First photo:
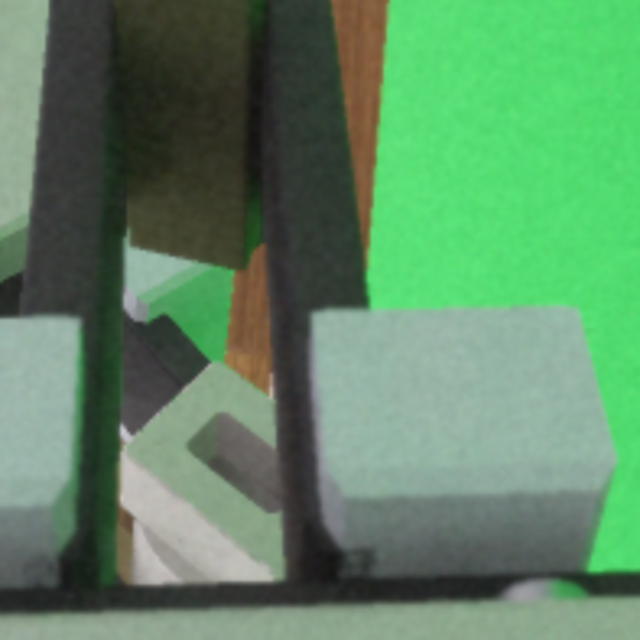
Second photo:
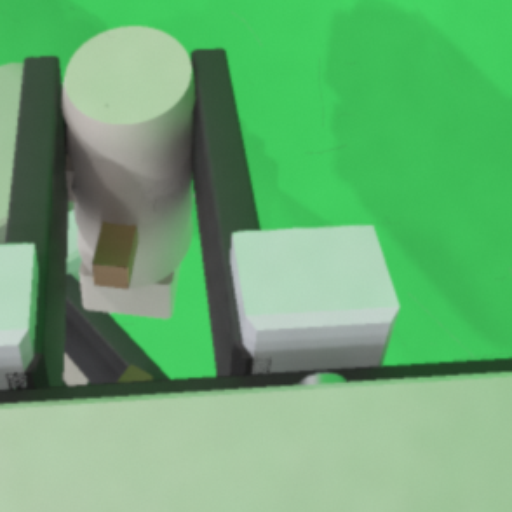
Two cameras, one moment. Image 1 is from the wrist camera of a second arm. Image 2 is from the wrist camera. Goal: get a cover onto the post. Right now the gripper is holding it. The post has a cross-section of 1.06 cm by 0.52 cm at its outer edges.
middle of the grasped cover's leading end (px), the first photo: [246, 461]
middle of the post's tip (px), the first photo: [194, 237]
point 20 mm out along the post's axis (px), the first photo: [197, 379]
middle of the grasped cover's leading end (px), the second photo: [136, 264]
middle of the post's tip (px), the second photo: [126, 391]
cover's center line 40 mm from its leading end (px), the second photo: [129, 84]
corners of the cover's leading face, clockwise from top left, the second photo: [105, 214], [186, 223], [172, 320], [81, 310]
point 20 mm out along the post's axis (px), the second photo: [127, 323]
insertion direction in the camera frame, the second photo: [-0.03, 0.80, 0.59]
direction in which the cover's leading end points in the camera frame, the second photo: [0.01, 0.77, 0.64]
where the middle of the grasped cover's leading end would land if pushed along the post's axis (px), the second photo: [135, 366]
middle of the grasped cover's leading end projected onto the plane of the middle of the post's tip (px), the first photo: [249, 264]
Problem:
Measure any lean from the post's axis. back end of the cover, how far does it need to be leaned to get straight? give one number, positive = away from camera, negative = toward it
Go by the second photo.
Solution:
+3.1°
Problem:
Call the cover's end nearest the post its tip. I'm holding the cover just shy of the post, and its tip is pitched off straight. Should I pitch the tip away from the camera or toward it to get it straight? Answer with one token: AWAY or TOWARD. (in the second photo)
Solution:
TOWARD
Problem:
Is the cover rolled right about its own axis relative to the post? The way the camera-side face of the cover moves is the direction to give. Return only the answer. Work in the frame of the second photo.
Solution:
yes
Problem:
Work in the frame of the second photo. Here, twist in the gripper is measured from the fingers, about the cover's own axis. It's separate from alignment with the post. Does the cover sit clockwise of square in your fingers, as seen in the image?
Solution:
Yes
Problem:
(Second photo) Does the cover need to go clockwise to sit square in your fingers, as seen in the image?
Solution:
No
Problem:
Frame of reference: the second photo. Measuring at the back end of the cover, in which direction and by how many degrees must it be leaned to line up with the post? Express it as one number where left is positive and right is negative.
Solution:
-2.2°
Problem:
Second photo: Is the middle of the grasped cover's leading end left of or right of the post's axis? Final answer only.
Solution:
right
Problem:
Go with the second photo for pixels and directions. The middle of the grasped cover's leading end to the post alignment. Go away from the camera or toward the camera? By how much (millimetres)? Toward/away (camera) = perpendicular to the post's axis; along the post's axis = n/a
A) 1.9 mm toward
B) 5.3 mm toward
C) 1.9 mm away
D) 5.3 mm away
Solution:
B
